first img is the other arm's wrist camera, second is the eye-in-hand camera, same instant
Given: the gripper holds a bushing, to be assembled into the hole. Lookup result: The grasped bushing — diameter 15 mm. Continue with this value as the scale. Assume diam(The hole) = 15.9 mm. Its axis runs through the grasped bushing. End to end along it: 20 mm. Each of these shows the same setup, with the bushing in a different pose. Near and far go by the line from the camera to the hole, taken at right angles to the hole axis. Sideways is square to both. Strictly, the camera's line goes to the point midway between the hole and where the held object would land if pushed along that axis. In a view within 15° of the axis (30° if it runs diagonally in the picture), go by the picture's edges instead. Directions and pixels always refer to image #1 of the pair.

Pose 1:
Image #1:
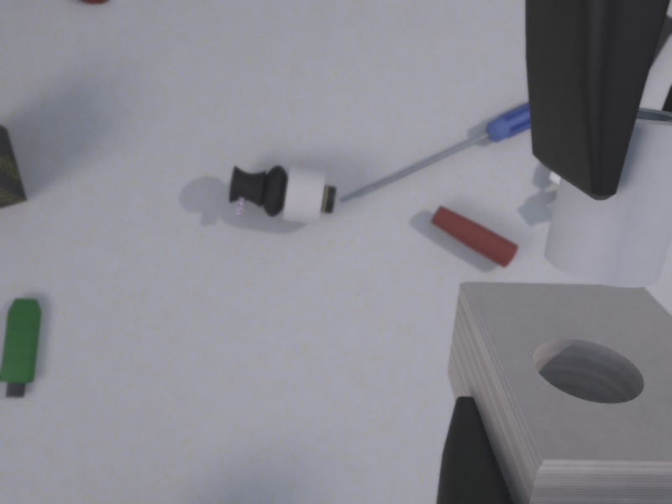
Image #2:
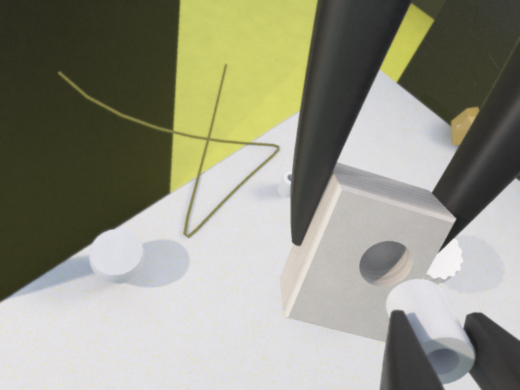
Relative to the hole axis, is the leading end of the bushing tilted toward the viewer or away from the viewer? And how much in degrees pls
Toward, 3°
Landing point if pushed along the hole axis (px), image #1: (572, 370)
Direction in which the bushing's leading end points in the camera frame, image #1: [-0.06, 0.92, 0.40]

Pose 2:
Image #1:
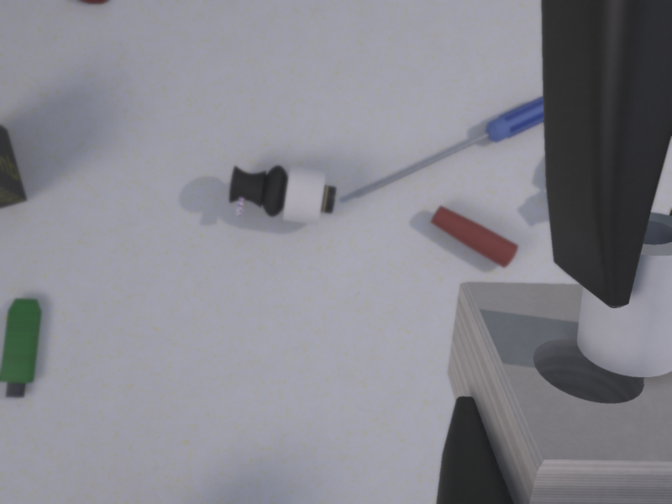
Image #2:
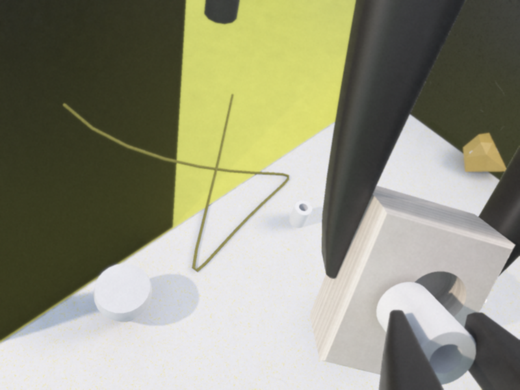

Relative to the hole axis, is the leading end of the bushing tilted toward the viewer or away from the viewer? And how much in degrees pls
Away, 6°
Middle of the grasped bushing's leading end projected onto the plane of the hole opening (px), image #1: (625, 352)
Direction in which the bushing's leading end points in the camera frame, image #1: [0.10, 0.88, 0.47]

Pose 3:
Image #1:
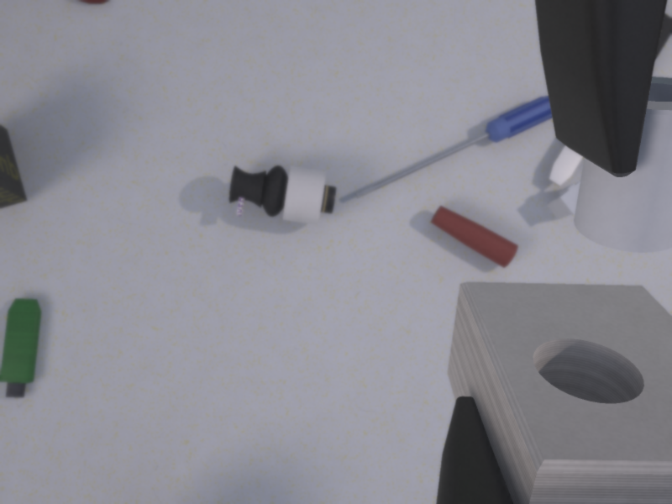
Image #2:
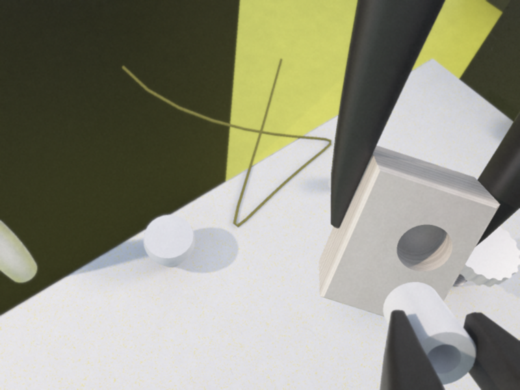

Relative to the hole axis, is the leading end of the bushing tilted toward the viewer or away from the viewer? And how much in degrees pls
Away, 8°
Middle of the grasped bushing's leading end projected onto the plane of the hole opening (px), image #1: (596, 338)
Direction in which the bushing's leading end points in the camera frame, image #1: [0.07, 0.84, 0.54]
